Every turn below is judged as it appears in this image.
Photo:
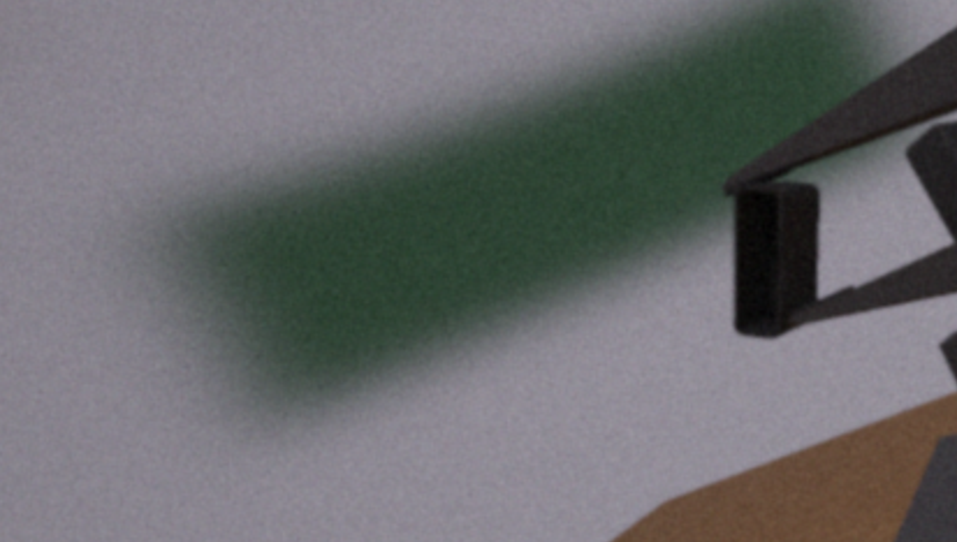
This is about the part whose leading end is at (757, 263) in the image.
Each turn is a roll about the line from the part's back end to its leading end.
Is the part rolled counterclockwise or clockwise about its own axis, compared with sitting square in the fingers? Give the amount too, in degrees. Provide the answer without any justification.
clockwise, 29°
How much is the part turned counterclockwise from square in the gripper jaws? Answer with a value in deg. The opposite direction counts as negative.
-29
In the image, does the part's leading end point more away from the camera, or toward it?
toward
